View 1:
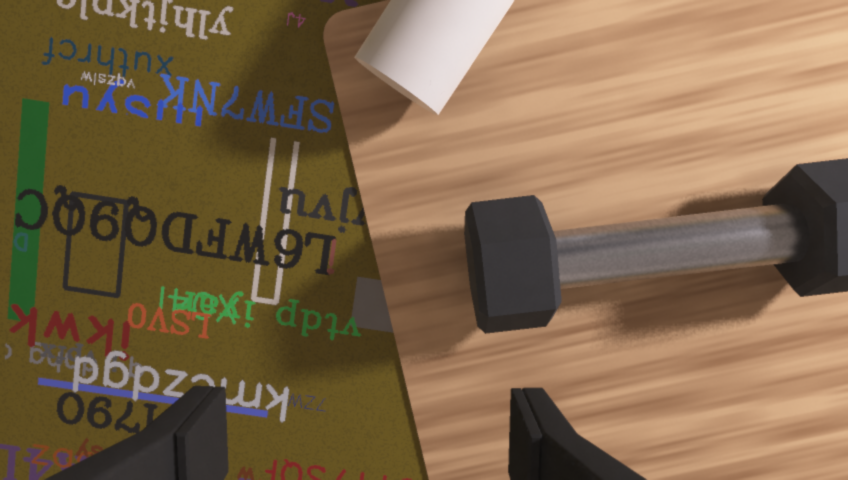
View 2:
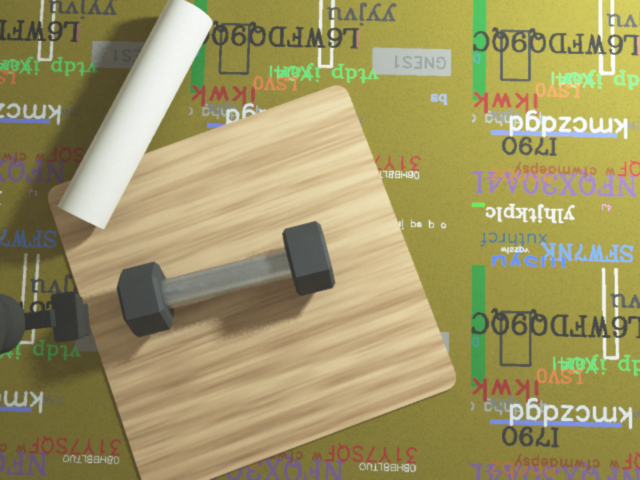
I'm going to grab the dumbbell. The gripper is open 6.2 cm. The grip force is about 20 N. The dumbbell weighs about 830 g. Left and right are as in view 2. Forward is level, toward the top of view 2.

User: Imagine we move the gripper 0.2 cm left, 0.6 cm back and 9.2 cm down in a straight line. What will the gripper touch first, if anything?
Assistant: Nothing
